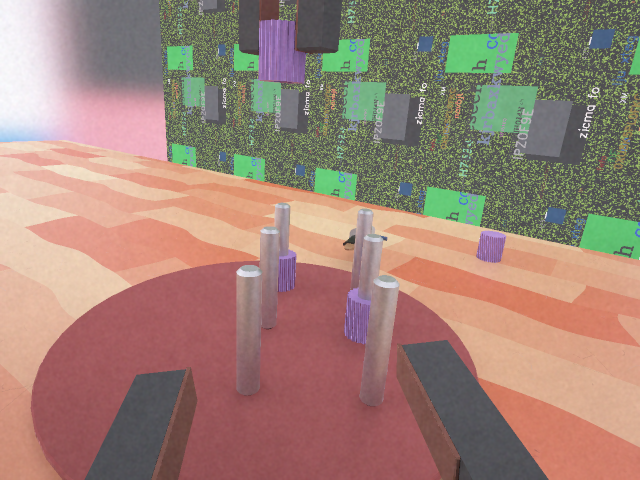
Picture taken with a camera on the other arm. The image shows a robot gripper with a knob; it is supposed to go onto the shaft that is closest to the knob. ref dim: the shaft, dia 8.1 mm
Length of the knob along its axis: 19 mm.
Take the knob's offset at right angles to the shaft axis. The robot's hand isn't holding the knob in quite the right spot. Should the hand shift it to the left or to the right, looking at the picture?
It should shift it to the left.
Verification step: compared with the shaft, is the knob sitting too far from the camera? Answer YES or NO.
NO
